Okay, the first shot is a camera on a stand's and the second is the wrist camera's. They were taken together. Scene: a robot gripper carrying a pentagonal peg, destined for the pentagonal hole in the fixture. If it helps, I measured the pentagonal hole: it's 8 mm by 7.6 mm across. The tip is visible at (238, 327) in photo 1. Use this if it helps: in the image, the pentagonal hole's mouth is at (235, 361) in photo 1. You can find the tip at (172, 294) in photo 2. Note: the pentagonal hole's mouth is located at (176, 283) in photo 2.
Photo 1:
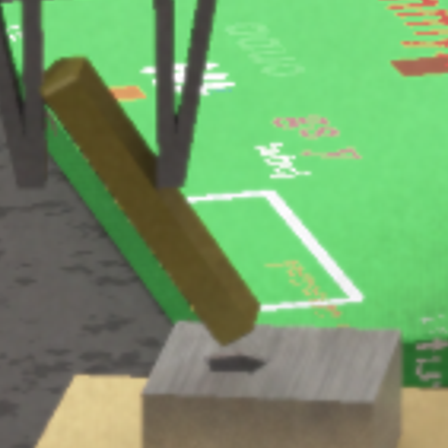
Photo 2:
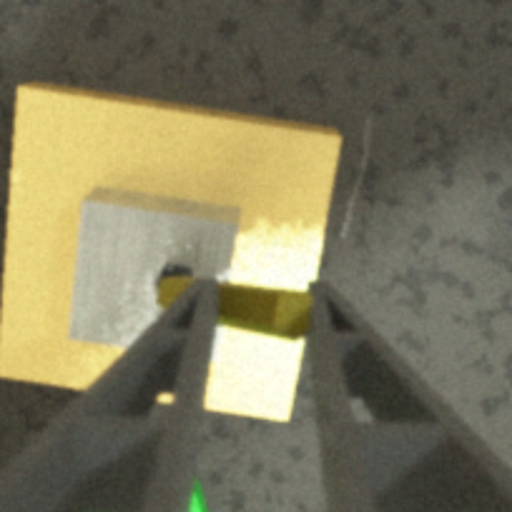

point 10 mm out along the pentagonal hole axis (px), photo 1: (234, 286)
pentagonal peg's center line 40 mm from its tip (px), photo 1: (71, 92)
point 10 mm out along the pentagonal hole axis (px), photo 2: (171, 299)
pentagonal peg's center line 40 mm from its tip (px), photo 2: (285, 313)
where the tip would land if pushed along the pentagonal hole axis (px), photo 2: (174, 287)
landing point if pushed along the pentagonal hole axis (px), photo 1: (238, 359)

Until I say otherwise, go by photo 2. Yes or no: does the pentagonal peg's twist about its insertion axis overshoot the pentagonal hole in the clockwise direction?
No

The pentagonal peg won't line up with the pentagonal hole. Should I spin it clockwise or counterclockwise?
Spin it 8° clockwise.

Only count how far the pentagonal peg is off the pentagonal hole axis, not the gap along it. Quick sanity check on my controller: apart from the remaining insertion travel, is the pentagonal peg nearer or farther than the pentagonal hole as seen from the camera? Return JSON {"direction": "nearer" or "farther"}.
{"direction": "farther"}

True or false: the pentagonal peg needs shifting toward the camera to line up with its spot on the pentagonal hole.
True

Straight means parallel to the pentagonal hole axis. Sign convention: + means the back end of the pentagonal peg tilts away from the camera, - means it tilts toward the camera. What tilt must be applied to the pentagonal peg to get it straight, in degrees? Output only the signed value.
+23

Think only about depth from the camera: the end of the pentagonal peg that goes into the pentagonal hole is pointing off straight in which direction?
Away from the camera

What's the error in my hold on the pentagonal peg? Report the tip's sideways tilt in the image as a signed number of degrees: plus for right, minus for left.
-24°

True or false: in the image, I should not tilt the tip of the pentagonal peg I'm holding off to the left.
True
